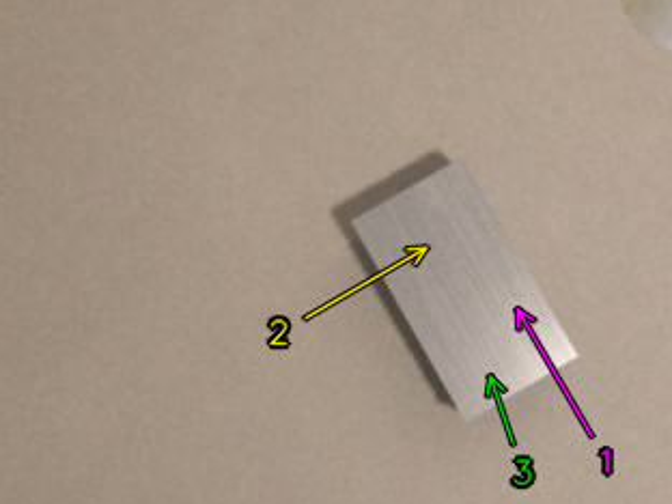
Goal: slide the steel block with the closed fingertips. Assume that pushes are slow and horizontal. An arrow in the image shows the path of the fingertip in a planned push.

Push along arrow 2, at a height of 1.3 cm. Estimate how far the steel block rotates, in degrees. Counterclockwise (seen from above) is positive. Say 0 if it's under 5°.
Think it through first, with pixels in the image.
The push goes from (305, 318) to (426, 248).
In the image, it goes mostly right.
The center of mass is at (464, 289).
The push's line passes above the center of mass.
Pushing right, above the center of mass, turns it clockwise.
Answer: -37
